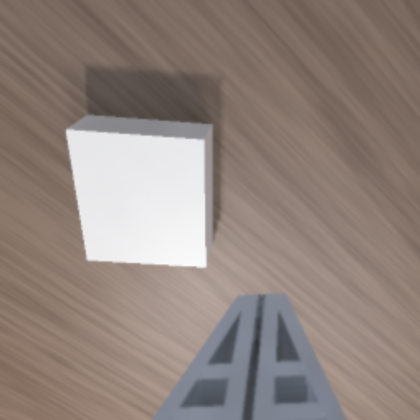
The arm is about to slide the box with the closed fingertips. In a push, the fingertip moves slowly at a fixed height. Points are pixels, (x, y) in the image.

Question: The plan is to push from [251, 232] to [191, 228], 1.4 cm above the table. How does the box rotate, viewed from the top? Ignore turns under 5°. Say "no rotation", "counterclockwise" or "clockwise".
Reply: clockwise
